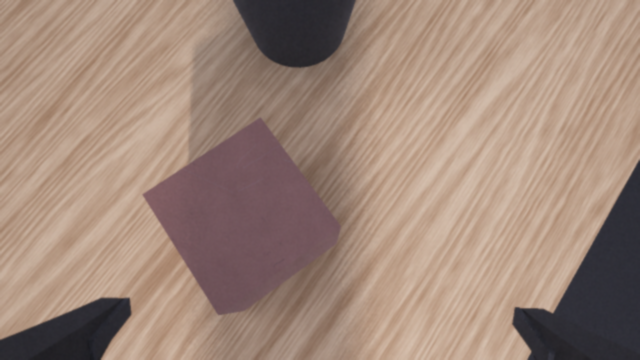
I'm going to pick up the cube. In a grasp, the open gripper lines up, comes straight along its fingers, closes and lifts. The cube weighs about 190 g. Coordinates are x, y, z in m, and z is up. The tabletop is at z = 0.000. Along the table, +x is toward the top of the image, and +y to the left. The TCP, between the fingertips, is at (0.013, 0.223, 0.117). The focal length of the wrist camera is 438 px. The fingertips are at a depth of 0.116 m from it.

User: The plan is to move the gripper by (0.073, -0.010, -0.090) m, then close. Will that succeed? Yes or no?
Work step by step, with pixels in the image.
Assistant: Open fingertips: (241, 153) and (440, 157)
Their height above the table: 0.027 m
Way in: a finger hits the cube at (223, 176).
Answer: No

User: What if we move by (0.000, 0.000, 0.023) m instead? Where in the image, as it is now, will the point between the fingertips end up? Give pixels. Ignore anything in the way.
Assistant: (321, 313)

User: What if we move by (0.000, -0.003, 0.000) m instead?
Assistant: (332, 310)

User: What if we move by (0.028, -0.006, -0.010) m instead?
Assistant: (341, 214)

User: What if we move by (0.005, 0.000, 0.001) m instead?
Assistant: (321, 290)
